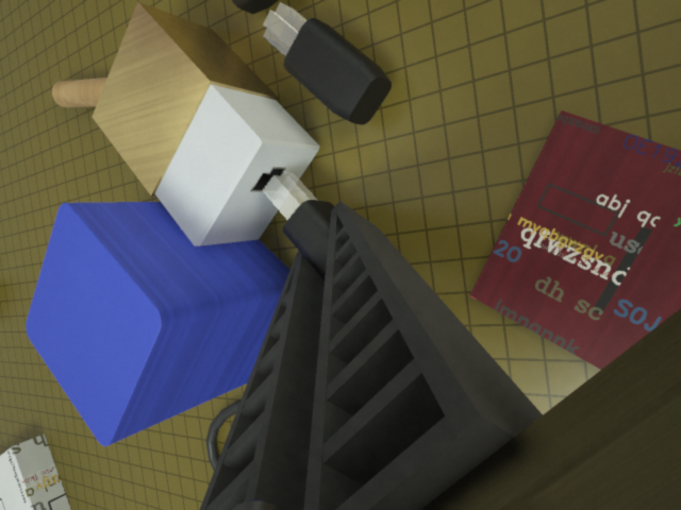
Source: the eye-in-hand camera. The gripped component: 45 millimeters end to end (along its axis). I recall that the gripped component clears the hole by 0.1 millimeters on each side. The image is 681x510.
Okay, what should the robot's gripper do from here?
Turn the gripped component 6.3° counterclockwise, as seen from its rear end. Move the gripped component 1.6 mm left and 2.8 mm towards the camera. Then guide it straight in.
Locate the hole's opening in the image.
(270, 182)
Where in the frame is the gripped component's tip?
(278, 184)
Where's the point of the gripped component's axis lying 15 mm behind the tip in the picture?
(306, 216)
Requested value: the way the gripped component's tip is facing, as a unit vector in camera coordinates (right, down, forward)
[-0.62, -0.71, 0.33]
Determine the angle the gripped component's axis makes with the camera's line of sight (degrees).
60.1
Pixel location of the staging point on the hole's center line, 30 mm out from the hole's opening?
(328, 248)
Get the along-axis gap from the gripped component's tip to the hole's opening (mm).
1.1
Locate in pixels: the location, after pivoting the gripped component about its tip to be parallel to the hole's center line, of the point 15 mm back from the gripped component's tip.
(306, 216)
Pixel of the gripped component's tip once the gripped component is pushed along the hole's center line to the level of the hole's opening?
(276, 182)
